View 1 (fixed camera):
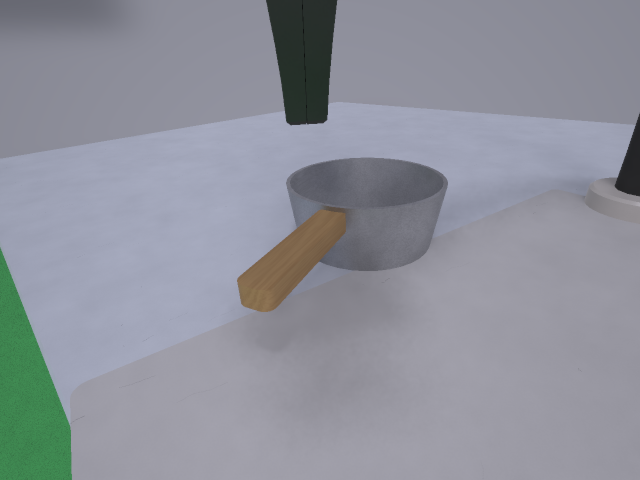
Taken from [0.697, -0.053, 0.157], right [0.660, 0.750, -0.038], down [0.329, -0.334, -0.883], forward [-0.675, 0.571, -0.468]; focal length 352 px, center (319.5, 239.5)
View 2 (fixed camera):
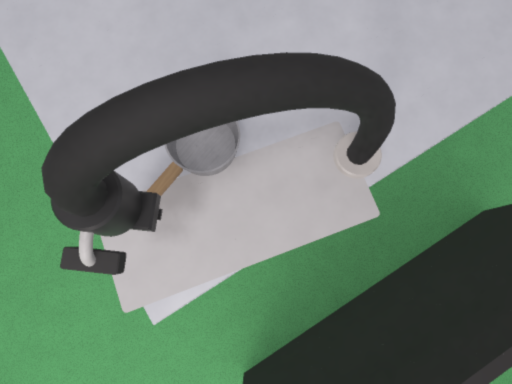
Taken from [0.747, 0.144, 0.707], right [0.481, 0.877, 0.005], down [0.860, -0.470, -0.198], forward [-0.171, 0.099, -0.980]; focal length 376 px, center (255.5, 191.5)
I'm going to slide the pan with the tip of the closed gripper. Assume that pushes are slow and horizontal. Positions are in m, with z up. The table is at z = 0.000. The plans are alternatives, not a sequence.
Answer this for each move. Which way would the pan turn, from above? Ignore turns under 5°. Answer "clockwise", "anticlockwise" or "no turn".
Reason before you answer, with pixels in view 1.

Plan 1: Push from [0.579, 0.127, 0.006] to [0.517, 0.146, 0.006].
Center of mass: [361, 218]
Path: [405, 287] to [361, 248]
Looking along the push, its line passes 0.015 m left of the center of mass.
Pushing on the left turns it clockwise.
Answer: clockwise

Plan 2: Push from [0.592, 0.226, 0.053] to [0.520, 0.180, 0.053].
Center of mass: [361, 218]
Path: [500, 195] to [391, 188]
Looking along the push, its line passes 0.002 m left of the center of mass.
That leaves almost no lever to turn it.
Answer: no turn
